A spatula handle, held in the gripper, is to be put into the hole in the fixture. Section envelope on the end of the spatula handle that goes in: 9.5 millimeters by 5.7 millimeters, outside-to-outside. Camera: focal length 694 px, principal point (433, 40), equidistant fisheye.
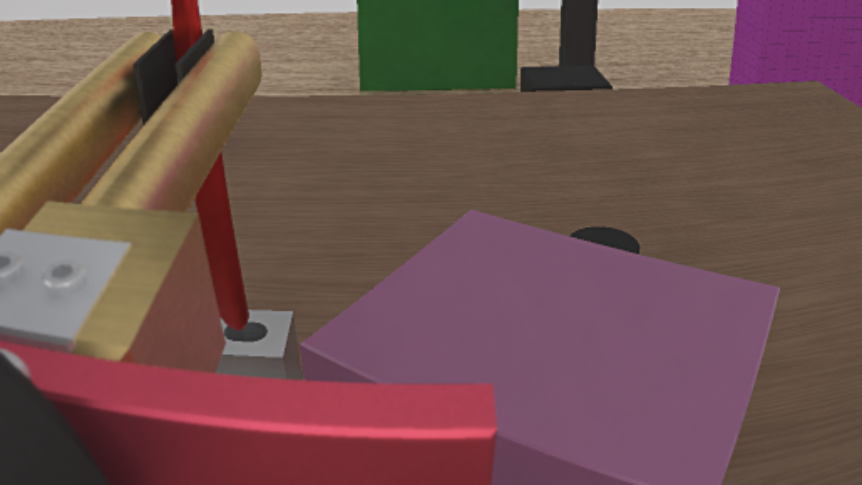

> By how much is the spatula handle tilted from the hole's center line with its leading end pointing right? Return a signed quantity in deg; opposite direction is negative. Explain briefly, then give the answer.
Leading end at (236, 324)
50 mm back along its center line: (207, 171)
If it were straight, that would be at (210, 164)
The difference has a component of 3.8 px left
At about 4.03 px/mm, that's 3.8 / 4.03 = 0.9 mm
Its top leans asin(0.9 / 50) = 1° that way, so its leading end points right
So: 1
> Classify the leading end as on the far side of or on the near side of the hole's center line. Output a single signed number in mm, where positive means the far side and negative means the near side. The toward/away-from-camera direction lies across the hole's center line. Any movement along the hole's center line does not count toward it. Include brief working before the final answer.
Leading end at (236, 324), hole at (245, 331)
Gap along the axis ≈ 13.9 mm
Pushed straight in, it lands at (243, 361)
Its miss has a component of 29.4 px to the near side
Scale that way ≈ 2.09 px/mm
Offset = 29.4 / 2.09 = 14.1 mm
So: -14.1
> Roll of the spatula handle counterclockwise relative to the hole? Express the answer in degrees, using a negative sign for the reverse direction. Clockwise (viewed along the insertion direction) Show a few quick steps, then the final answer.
Across its leading end, its midline runs from (227, 321) to (244, 328)
Matched to the hole, that would run from (226, 324) to (245, 325)
So it's rolled about 24° clockwise
So: -24
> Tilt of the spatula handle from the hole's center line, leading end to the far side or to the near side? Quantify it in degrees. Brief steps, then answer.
If it were straight, the spatula handle would be seen about 53° from end-on
It's seen about 49° from end-on
Its top leans 53 - 49 = 4° to the near side, so its leading end points to the far side
So: 4 degrees to the far side
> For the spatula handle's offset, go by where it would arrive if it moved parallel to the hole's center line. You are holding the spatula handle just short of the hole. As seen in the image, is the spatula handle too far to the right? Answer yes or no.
No
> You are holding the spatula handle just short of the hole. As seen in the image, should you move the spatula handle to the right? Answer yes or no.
Yes
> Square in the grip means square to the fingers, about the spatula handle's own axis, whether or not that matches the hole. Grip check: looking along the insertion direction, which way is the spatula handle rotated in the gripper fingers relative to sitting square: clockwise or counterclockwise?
Clockwise
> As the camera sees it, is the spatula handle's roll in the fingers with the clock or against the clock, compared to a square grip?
with the clock
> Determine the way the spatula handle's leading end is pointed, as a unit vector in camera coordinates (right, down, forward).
[0.00, 0.94, 0.33]
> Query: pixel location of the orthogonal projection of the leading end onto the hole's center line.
(239, 295)
